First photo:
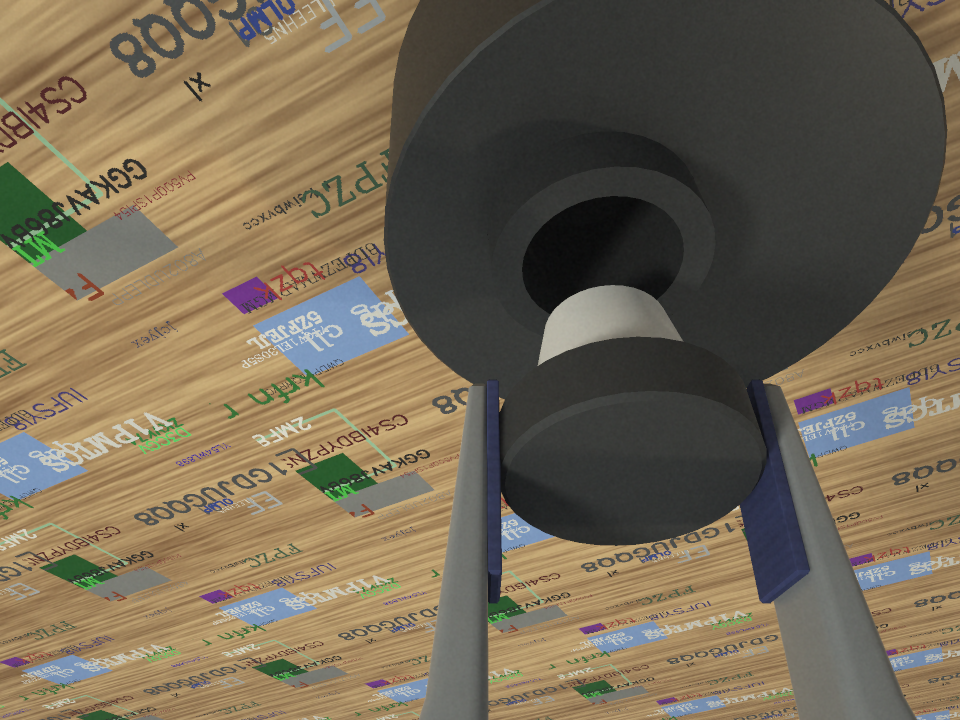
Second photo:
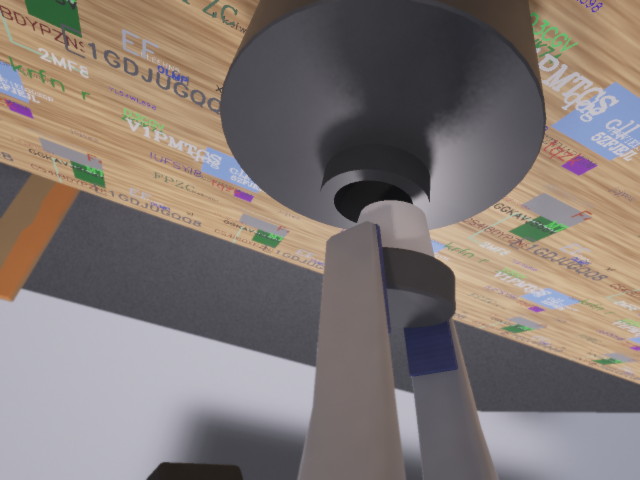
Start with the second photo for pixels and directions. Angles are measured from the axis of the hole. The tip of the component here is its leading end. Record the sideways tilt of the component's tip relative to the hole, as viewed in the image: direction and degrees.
Left, 2°
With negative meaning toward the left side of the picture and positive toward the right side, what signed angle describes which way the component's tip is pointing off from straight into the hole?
-2°
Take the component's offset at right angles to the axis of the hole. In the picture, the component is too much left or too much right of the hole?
Too much right
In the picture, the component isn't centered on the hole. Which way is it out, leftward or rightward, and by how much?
Rightward, 8.1 mm
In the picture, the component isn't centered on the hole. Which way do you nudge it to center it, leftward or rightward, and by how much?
Leftward, 8.1 mm
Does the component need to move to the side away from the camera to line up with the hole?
Yes
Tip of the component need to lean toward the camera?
No
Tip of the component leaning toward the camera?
Yes
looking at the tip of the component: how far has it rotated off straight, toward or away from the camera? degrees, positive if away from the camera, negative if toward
-2°
